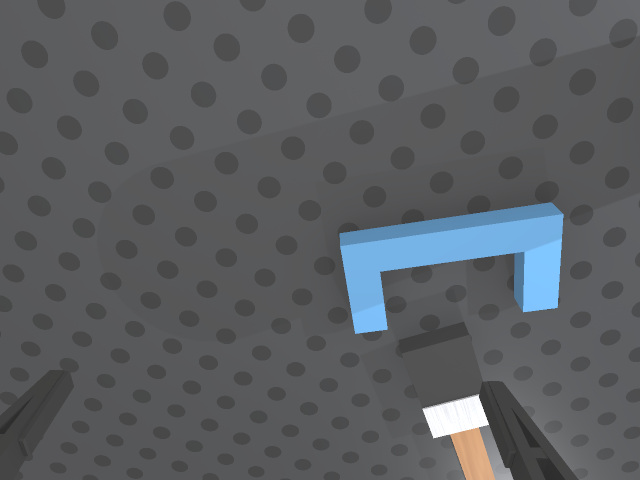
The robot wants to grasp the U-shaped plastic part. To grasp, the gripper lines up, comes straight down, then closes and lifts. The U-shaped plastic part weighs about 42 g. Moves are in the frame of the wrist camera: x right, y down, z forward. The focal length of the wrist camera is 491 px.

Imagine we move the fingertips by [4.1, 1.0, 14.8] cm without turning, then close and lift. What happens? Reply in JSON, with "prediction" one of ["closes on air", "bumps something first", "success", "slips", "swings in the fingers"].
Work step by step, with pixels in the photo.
Open fingertips: [281, 320] and [466, 325]
Their height above the table: 1.0 cm
Way in: clear.
The fingers overlap it by 0.5 cm from their tips.
Width at the pads: 1.8 cm
Once gripped, the pads press on it about 5° from head-on.
Weight: about 42 g
Center of mass: [448, 258], 5.6 cm horizontally from the middle of where it's gripped
The pads can hold that.
Answer: {"prediction": "success"}

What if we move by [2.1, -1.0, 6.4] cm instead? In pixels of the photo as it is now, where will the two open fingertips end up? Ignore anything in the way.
[211, 305] and [479, 312]
